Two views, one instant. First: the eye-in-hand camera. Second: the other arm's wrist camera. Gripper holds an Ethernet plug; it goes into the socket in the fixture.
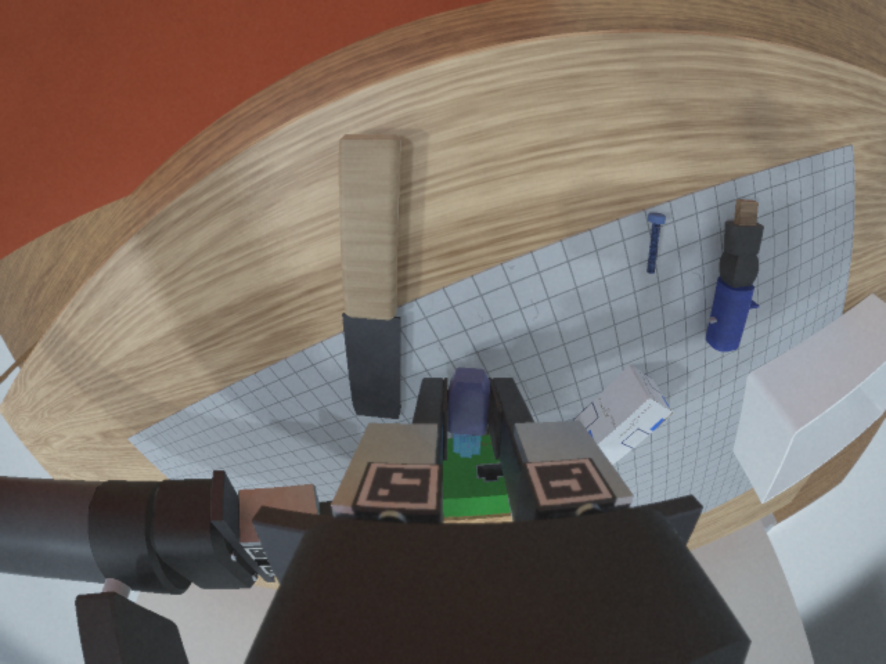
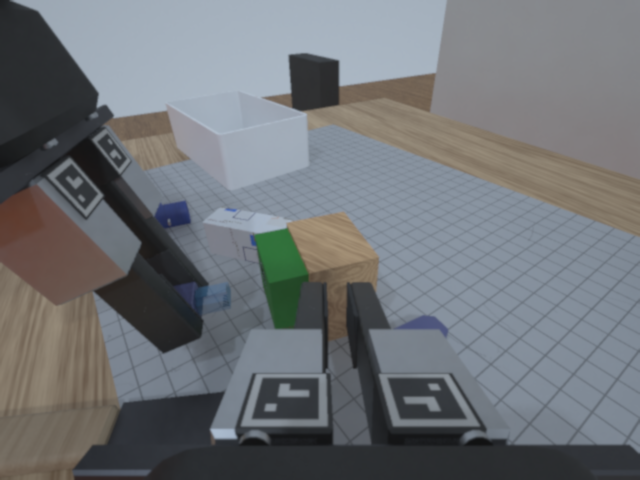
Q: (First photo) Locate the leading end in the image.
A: (467, 448)

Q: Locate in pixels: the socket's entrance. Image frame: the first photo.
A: (490, 470)

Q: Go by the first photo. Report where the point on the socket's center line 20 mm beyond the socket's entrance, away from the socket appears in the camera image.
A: (488, 444)

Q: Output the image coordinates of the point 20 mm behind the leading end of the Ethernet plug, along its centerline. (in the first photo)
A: (468, 415)

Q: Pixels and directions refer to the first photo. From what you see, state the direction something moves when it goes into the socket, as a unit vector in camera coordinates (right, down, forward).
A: [0.14, 0.84, 0.53]

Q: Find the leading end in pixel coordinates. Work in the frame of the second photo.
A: (229, 295)

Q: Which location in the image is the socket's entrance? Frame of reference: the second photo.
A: (263, 274)

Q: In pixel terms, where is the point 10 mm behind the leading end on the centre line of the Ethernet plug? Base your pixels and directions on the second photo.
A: (208, 299)

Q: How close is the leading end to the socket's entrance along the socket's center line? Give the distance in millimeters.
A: 18 mm

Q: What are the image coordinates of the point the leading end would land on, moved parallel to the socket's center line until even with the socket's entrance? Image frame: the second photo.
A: (266, 286)

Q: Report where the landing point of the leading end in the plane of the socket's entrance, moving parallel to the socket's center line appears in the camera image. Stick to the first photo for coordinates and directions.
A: (470, 471)

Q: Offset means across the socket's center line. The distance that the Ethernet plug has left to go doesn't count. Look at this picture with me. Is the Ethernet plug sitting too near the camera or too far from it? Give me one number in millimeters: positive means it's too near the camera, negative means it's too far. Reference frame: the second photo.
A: +7 mm

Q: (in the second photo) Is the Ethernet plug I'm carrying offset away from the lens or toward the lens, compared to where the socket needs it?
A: It's offset toward the lens.

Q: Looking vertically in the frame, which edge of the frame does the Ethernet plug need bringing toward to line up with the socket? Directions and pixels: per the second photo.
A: The top edge

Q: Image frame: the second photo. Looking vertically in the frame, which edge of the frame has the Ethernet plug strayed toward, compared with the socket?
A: The bottom edge

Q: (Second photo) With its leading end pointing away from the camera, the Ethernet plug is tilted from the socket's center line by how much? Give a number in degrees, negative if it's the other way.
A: -9

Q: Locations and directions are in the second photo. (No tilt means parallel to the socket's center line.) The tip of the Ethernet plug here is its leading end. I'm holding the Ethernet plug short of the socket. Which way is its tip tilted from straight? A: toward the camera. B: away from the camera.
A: A

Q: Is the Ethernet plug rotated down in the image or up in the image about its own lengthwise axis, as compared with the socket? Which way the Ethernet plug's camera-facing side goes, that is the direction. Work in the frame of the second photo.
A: Down

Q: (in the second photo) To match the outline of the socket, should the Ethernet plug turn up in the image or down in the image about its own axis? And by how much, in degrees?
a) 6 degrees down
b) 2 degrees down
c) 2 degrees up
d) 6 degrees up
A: d

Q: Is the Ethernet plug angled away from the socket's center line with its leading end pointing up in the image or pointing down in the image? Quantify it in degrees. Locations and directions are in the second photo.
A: 1 degree down
